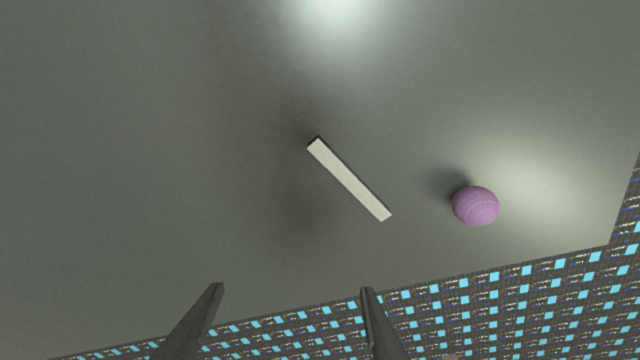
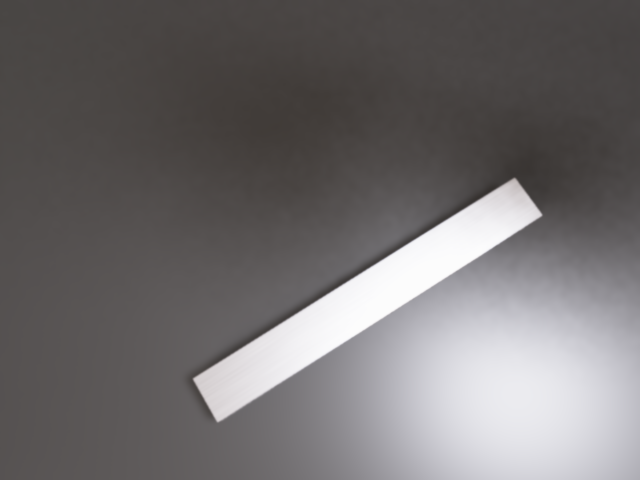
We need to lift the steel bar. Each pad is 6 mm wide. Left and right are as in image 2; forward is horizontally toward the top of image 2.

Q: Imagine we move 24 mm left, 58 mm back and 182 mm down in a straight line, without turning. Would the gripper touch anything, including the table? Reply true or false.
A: false
